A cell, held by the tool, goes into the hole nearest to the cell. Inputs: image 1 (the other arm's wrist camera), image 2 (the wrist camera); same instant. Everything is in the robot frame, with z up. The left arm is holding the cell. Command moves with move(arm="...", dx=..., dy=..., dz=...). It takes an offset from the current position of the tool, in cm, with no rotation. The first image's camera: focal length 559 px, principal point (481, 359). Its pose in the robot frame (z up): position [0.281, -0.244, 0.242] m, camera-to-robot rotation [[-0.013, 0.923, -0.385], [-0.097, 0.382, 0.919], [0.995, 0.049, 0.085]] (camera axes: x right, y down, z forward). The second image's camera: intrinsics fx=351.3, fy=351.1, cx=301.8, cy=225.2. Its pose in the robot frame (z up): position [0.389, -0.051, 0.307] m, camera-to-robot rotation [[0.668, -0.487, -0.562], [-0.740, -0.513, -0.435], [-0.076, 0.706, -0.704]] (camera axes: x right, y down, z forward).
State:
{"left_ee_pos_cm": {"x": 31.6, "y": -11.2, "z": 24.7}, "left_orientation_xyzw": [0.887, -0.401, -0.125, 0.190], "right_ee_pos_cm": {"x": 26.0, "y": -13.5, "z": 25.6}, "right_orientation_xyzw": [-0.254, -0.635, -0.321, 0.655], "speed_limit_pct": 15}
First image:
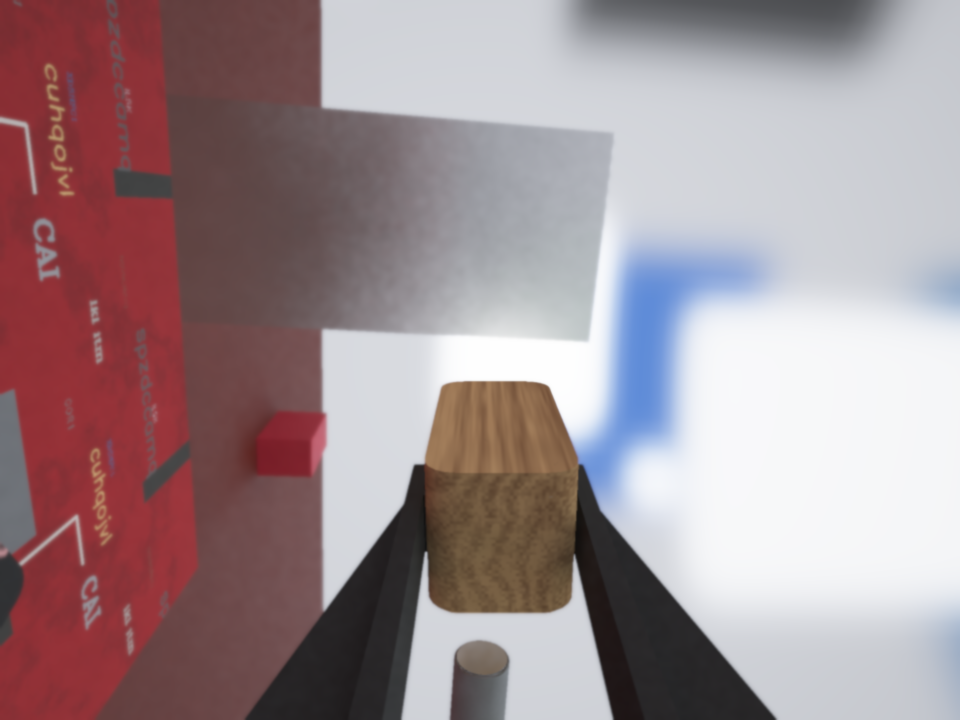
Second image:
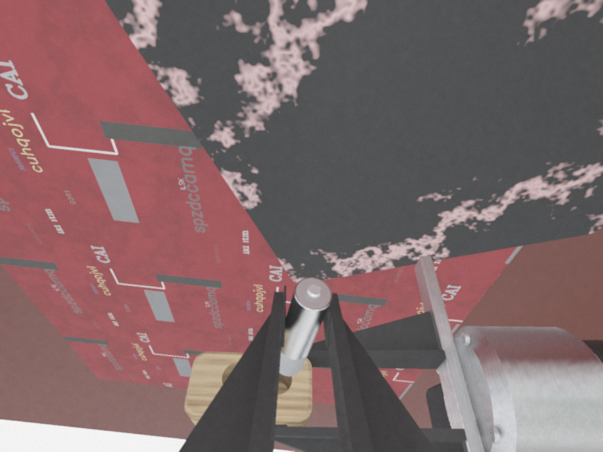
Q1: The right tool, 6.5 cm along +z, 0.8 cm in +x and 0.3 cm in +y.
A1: move(arm="right", dx=0.8, dy=0.3, dz=6.5)
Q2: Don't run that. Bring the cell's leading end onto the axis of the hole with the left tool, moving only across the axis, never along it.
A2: move(arm="left", dx=-0.2, dy=0.3, dz=0.1)
